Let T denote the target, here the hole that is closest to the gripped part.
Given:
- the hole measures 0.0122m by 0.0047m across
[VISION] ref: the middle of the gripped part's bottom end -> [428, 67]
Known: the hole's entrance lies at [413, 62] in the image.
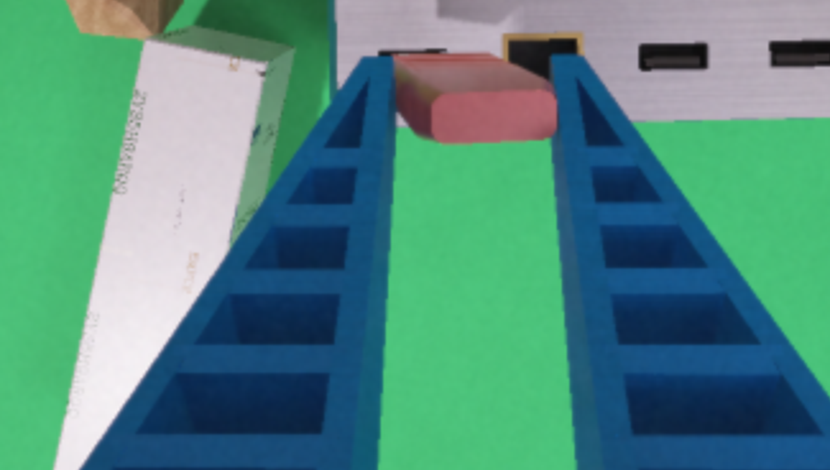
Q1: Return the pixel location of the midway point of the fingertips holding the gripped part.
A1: [472, 83]
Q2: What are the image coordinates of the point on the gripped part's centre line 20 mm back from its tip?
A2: [450, 83]
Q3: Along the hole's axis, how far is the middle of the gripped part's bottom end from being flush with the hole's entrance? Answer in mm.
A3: Unclear when looking along the axis: probably 7 to 26 mm. A side view would settle it.
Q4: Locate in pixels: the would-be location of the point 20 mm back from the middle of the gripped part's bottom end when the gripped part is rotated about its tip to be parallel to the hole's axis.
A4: [424, 82]
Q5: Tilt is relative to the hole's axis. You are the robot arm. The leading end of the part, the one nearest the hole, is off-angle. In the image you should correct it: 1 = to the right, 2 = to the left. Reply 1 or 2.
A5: 1
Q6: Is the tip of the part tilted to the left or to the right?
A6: The tip is tilted to the left.
